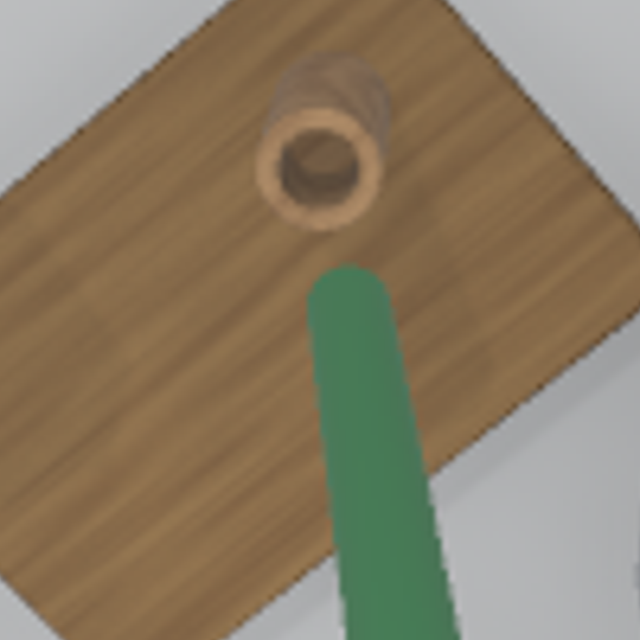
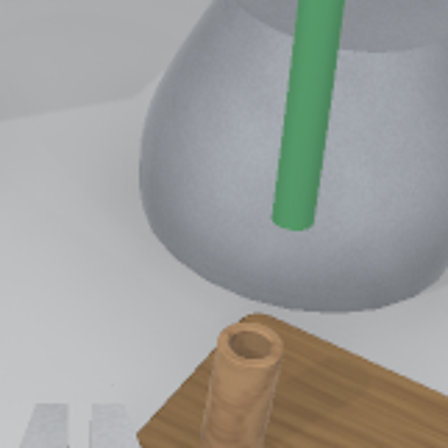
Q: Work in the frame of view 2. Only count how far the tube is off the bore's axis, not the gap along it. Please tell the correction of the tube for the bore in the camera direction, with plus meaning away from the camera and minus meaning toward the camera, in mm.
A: -5.8 mm
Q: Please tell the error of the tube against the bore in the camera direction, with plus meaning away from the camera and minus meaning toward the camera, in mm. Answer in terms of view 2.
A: +5.8 mm
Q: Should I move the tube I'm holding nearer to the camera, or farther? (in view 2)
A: I should move it nearer.
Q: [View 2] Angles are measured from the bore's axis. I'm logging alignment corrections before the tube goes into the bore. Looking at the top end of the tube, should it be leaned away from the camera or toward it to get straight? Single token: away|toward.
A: toward
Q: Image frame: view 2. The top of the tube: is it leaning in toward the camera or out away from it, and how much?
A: Out away from the camera, 4.7 degrees
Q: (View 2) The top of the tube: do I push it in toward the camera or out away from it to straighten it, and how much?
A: In toward the camera, 4.7 degrees
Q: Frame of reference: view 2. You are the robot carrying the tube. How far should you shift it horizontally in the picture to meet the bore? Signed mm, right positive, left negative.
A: -2.8 mm
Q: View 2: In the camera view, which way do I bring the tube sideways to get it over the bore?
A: To the left
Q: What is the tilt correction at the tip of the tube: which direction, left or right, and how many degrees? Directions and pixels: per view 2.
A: Left, 2.8°
